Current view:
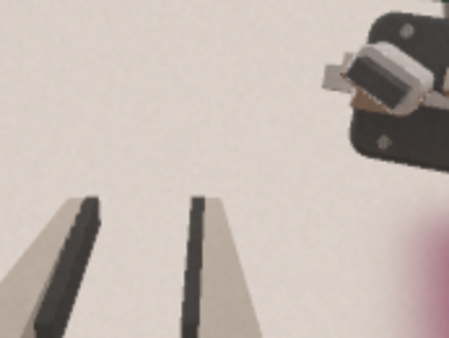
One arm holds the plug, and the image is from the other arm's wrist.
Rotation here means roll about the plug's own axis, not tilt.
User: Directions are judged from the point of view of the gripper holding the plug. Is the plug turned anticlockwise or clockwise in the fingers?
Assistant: Anticlockwise
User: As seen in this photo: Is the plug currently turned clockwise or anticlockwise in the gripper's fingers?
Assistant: Clockwise
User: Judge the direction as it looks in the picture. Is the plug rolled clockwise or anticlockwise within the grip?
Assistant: Clockwise
